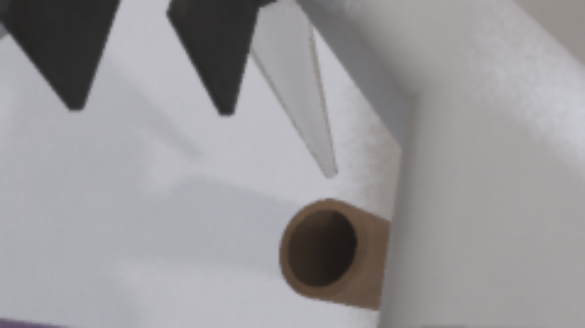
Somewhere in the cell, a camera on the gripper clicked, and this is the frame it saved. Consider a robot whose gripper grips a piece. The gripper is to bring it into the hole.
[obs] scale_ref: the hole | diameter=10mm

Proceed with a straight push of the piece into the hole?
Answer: No. Tilt the piece's rear end 15 degrees toward the bottom of the picture and 7 degrees to the far side, pivoting on its leading end. Shift the piece 9.3 mm toward the bottom of the picture and 3.0 mm to the near side. Then push it straight in.
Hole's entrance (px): (322, 247)
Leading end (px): (330, 172)
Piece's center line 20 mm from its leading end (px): (307, 111)
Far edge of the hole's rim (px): (291, 235)
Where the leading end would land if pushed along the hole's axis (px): (331, 173)
